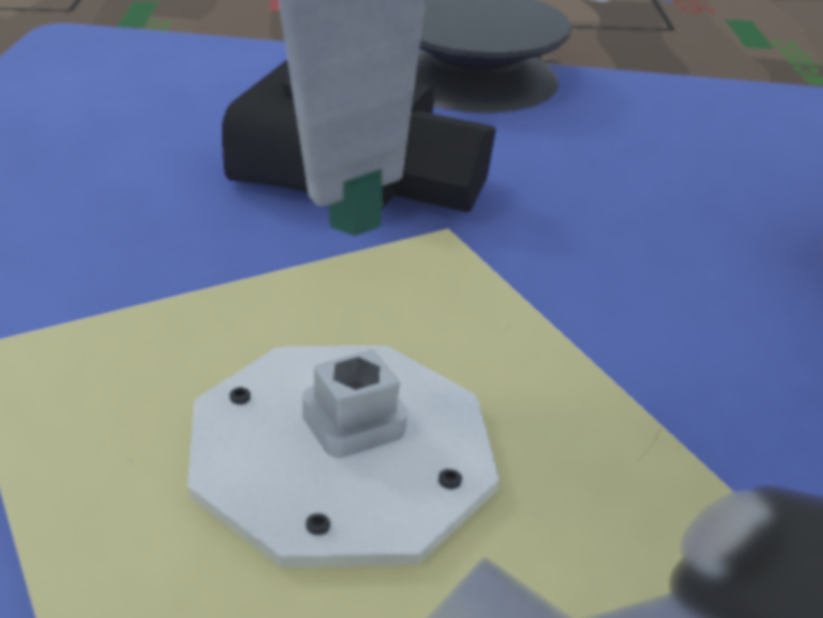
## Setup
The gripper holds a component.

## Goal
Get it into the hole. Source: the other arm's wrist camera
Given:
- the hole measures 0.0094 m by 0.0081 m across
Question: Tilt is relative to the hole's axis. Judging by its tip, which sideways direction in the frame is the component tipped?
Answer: Right

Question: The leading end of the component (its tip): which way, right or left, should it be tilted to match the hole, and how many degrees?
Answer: Left, 3°

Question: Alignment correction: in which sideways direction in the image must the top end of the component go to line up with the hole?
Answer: Right

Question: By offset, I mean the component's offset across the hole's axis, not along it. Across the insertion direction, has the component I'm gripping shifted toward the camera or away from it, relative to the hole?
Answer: It has shifted away from the camera.

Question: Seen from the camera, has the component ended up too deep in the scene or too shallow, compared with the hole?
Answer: Too deep

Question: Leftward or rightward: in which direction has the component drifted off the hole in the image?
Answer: Leftward

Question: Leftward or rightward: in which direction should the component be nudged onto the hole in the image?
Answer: Rightward

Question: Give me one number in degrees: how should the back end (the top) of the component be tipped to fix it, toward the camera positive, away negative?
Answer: -7°

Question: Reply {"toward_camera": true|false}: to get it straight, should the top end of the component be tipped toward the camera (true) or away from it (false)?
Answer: {"toward_camera": false}

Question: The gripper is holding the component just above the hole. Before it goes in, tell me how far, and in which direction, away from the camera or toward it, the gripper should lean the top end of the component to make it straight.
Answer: 7 degrees, away from the camera
